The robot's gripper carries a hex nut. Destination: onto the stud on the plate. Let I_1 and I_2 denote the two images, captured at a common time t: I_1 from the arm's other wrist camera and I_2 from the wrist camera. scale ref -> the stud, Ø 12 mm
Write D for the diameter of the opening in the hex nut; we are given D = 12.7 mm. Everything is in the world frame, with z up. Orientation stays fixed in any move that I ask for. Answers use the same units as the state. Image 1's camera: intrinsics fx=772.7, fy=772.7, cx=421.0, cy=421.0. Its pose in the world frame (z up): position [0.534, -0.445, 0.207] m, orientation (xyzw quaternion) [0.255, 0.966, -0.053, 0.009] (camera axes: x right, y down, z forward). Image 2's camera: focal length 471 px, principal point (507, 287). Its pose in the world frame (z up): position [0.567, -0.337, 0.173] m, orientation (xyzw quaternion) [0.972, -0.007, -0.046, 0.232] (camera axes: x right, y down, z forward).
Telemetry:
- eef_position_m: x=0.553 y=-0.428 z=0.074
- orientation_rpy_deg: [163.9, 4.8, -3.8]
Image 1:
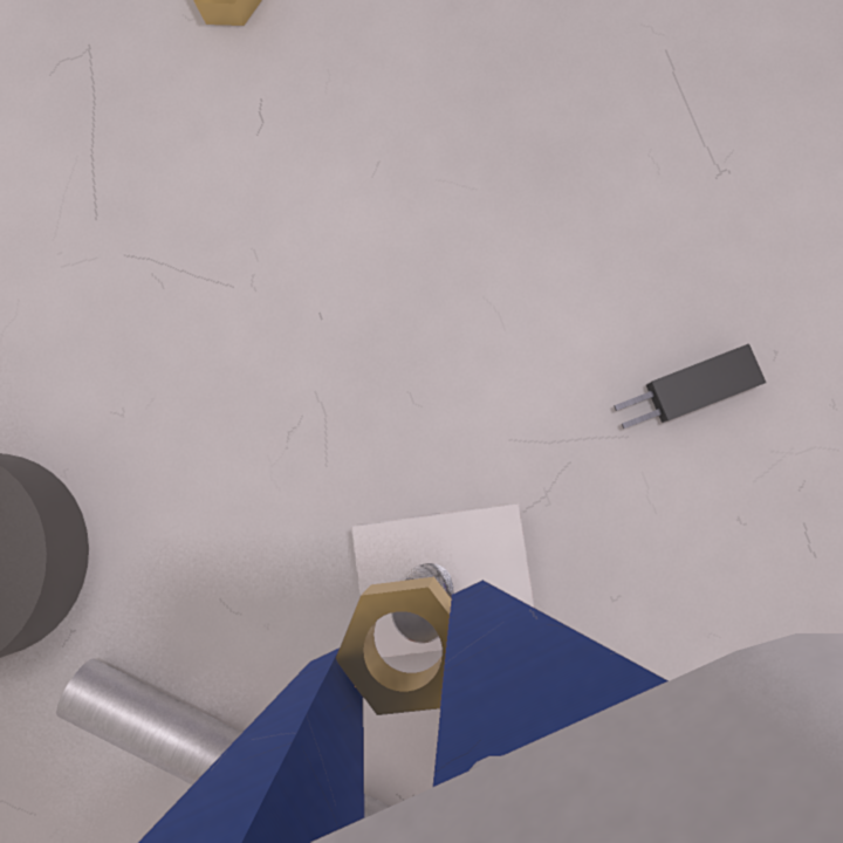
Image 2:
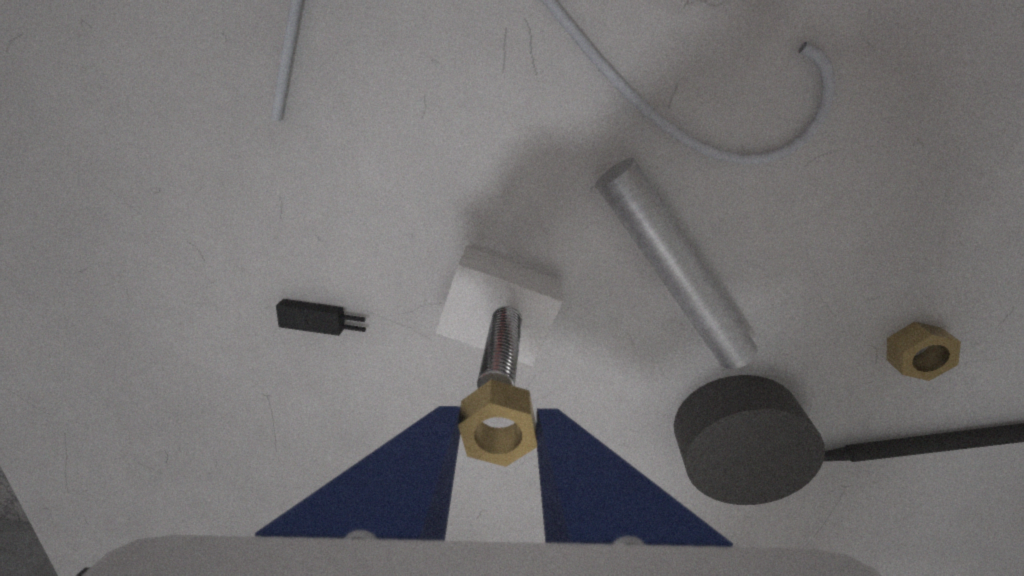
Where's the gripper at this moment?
x=0.553 y=-0.428 z=0.074

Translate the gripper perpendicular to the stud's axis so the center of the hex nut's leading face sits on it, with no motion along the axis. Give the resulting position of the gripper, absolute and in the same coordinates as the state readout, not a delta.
x=0.551 y=-0.429 z=0.074

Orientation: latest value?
[163.9, 4.8, -3.8]

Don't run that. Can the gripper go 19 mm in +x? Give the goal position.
x=0.572 y=-0.428 z=0.074
